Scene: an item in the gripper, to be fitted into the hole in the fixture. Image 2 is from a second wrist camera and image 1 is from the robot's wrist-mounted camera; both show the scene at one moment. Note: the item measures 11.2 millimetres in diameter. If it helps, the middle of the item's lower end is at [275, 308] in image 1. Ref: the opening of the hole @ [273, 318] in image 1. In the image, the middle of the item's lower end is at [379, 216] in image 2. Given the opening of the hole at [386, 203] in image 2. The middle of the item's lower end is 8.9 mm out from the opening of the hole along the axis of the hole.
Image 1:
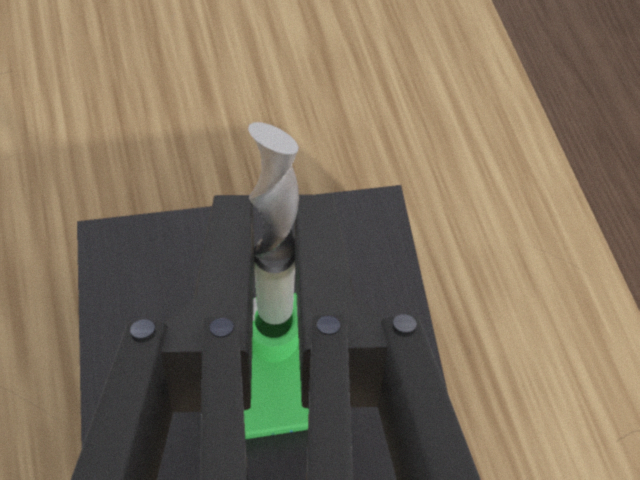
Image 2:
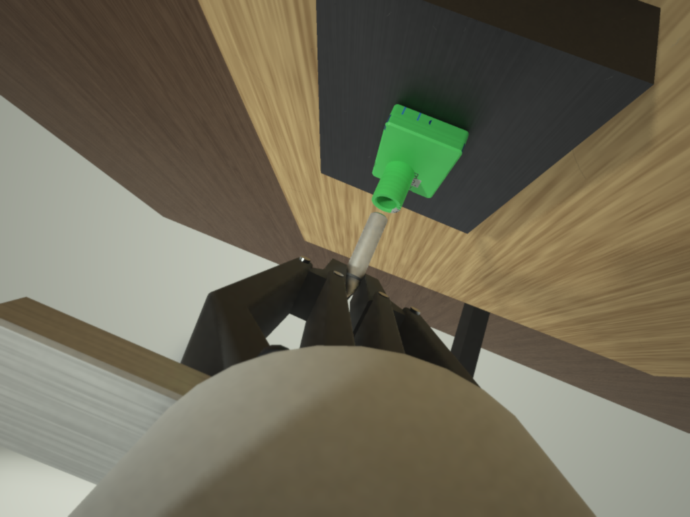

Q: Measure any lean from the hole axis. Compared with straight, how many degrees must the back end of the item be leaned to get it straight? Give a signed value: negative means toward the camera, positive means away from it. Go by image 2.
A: -5°

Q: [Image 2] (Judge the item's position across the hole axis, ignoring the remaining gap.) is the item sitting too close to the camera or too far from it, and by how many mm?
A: too far from the camera, 1 mm

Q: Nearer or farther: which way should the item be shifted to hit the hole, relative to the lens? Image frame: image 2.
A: Nearer
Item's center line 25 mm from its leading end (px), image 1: [274, 276]
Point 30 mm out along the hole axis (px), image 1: [273, 291]
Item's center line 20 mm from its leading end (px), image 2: [366, 245]
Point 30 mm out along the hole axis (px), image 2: [367, 245]
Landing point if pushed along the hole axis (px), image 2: [384, 204]
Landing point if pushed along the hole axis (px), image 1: [275, 316]
